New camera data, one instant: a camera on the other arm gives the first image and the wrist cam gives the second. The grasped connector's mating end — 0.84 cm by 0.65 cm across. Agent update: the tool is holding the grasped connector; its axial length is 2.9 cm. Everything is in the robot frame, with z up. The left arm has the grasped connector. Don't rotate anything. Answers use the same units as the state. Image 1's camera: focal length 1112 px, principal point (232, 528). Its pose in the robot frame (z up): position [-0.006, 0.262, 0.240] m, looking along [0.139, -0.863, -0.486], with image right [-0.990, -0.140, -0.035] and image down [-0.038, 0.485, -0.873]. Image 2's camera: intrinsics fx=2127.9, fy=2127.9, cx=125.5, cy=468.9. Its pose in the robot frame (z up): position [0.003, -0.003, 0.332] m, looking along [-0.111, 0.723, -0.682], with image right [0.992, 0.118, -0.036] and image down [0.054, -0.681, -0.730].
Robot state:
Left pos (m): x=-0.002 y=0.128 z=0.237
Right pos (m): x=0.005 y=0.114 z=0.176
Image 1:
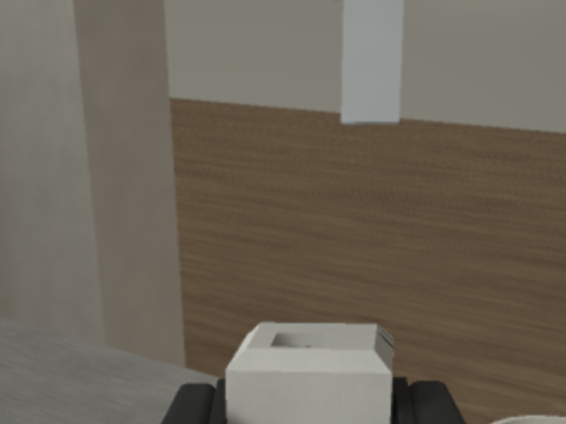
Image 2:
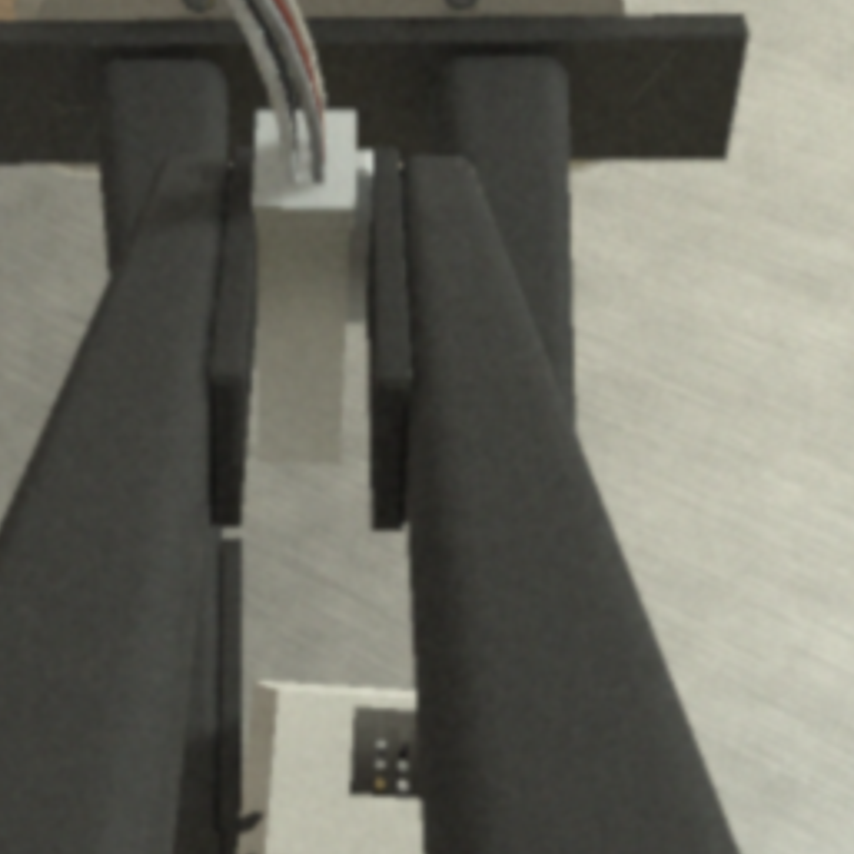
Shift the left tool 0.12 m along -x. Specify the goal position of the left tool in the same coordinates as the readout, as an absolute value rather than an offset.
x=-0.122 y=0.128 z=0.237
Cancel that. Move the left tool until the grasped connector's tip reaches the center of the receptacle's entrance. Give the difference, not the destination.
x=0.009 y=-0.009 z=-0.030
